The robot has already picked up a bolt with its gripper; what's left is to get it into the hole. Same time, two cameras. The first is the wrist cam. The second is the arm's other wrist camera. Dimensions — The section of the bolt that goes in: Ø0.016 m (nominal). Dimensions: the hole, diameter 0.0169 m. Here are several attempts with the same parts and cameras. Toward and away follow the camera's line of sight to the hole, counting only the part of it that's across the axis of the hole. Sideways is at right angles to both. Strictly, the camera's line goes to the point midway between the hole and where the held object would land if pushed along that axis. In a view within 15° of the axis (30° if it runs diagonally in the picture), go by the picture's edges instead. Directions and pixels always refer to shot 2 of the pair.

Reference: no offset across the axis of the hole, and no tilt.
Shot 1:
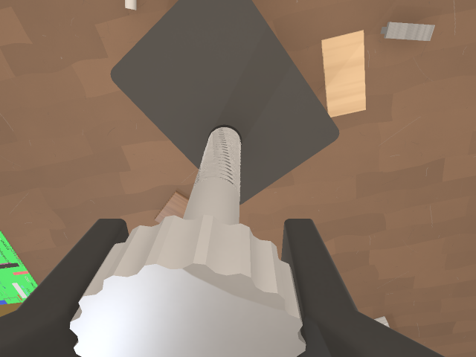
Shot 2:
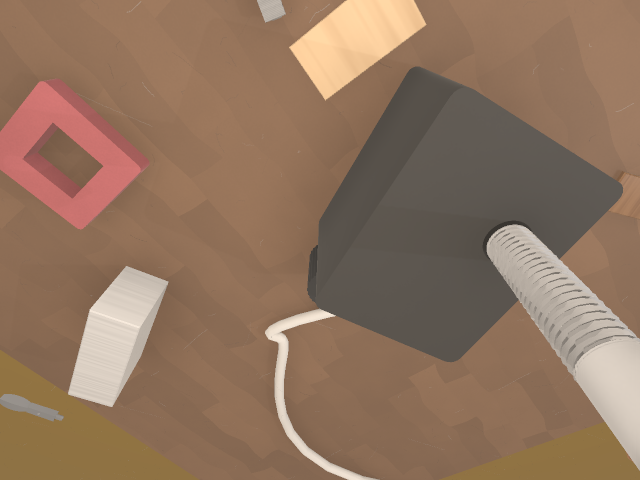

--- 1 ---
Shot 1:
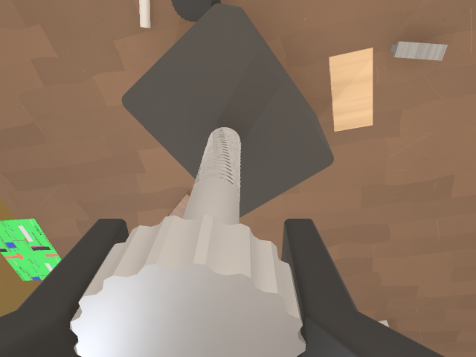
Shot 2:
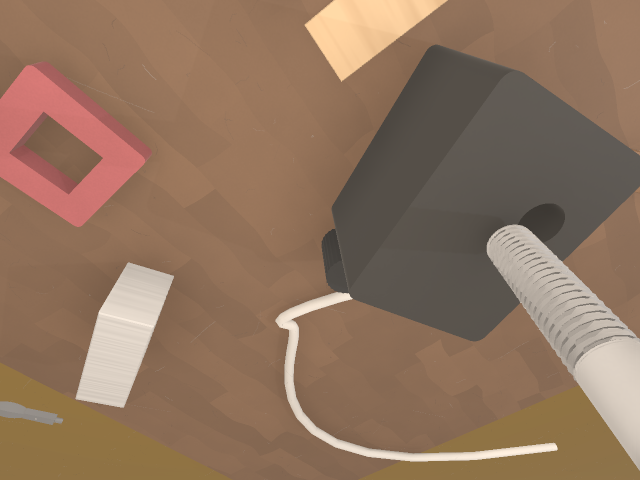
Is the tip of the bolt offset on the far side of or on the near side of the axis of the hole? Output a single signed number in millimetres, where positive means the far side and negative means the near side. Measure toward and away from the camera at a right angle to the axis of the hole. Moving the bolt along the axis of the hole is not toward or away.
-7
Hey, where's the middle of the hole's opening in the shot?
(540, 224)
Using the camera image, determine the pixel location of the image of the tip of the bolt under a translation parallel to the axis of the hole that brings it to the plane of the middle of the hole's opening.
(502, 236)
